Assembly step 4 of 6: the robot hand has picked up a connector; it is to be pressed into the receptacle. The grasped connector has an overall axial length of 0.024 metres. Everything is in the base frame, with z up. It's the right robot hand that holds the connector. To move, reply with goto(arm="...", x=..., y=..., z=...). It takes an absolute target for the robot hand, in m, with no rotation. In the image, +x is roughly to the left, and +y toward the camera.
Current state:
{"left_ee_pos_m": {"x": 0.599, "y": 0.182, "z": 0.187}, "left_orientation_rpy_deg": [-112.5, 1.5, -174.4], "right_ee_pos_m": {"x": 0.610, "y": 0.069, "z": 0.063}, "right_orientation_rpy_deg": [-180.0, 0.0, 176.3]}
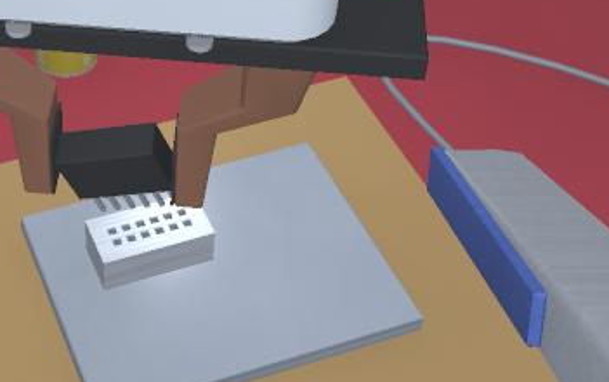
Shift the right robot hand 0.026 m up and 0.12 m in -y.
goto(arm="right", x=0.610, y=-0.051, z=0.089)
